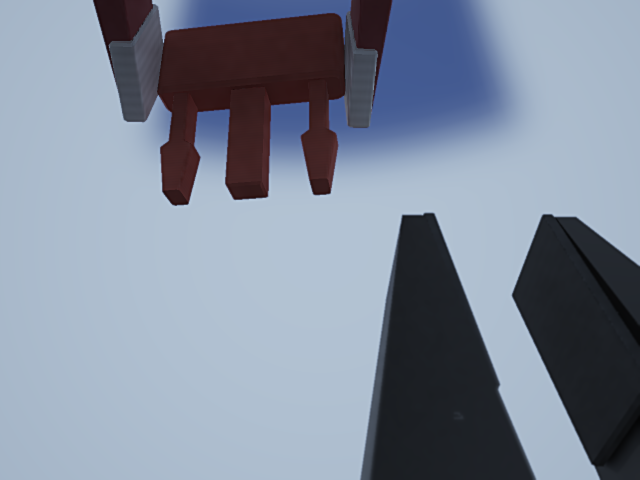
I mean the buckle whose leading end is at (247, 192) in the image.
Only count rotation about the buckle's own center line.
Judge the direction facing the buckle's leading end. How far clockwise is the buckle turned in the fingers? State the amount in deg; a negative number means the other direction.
-10
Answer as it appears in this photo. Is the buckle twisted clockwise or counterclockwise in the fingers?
Counterclockwise
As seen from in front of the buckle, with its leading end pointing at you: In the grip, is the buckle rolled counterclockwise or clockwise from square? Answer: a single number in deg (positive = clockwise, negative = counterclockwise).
-10
